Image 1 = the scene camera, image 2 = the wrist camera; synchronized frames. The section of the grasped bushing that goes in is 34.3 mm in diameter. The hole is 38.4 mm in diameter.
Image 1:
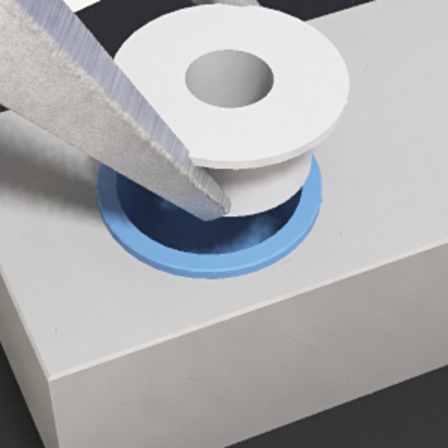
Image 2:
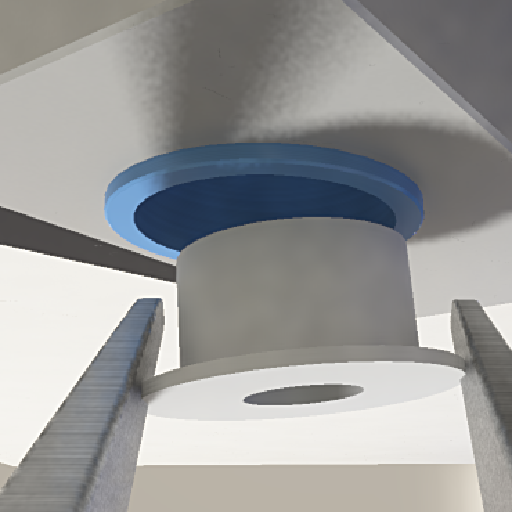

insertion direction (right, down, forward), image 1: [-0.01, 0.56, 0.83]
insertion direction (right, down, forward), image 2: [-0.01, -0.95, 0.32]
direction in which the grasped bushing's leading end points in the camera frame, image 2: [-0.09, -0.94, 0.32]
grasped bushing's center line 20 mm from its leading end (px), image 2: (303, 392)
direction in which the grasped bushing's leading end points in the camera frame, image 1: [-0.02, 0.63, 0.78]
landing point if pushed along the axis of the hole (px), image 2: (292, 232)

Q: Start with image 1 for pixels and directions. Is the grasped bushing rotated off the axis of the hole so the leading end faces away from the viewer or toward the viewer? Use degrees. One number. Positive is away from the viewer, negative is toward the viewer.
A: -4
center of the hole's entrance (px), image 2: (266, 225)

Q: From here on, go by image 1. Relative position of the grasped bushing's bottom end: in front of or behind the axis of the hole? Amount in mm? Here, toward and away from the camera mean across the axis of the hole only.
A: behind, 3 mm

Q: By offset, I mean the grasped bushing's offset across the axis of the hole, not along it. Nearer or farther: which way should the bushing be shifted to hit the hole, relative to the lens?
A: Nearer
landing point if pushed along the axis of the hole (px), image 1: (227, 170)
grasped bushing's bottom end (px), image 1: (227, 156)
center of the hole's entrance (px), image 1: (209, 181)
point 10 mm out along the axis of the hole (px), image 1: (209, 148)
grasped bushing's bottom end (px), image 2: (292, 258)

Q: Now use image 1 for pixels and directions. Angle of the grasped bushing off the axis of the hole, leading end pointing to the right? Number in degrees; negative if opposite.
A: -1
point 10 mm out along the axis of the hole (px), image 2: (265, 291)

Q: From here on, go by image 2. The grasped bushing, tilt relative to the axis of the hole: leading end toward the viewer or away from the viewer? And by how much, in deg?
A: 0 deg

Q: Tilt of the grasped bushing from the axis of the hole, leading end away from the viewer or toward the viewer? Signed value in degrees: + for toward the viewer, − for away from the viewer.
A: 0

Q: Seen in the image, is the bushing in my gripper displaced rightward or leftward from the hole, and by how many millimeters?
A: Rightward, 4 mm

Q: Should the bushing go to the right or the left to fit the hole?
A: It should go to the left.
